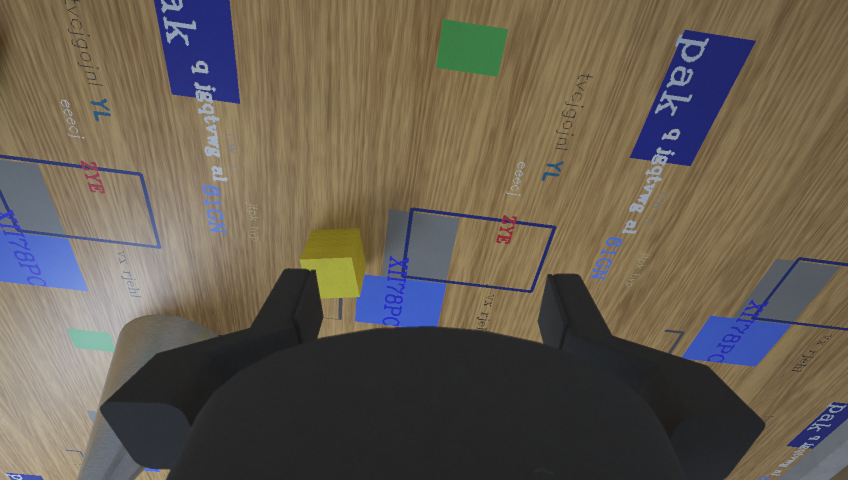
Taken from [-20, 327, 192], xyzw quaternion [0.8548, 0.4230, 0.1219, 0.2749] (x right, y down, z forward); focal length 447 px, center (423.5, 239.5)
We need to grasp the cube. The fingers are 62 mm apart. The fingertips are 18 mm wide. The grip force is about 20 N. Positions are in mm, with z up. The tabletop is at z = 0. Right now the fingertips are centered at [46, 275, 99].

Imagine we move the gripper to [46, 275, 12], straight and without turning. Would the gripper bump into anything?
No
